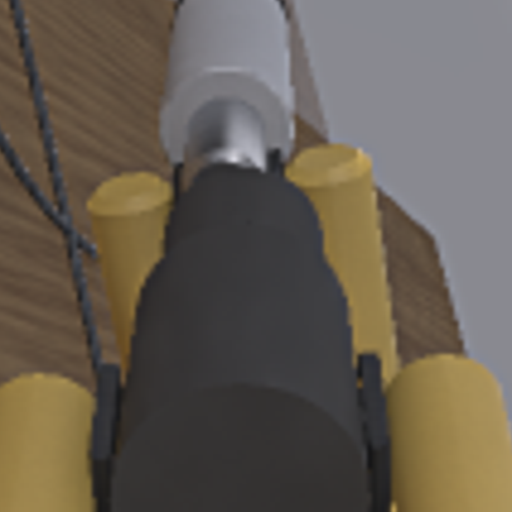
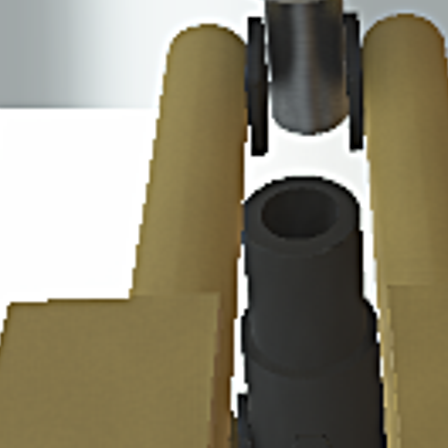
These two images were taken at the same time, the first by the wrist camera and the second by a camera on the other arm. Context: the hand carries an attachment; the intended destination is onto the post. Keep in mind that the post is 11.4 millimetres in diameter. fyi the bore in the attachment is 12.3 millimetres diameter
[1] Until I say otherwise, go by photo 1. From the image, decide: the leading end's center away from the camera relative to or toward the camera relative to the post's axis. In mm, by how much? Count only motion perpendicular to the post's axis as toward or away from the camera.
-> Toward, 0.7 mm
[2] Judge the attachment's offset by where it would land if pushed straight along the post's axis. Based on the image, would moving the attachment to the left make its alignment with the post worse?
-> No
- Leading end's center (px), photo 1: (243, 241)
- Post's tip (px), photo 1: (223, 194)
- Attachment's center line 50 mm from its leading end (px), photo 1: (241, 427)
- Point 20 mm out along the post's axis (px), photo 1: (221, 250)
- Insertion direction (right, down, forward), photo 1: [0.01, -0.44, 0.90]
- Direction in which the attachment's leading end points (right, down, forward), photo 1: [0.02, -0.44, 0.90]
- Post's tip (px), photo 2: (310, 117)
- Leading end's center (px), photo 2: (299, 213)
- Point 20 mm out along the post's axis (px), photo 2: (317, 219)
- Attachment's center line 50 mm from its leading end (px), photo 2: (316, 425)
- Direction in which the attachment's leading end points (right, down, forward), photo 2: [-0.07, -0.82, -0.57]
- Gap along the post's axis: 18.7 mm
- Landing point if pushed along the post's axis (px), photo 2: (292, 117)
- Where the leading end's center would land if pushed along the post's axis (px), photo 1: (243, 189)
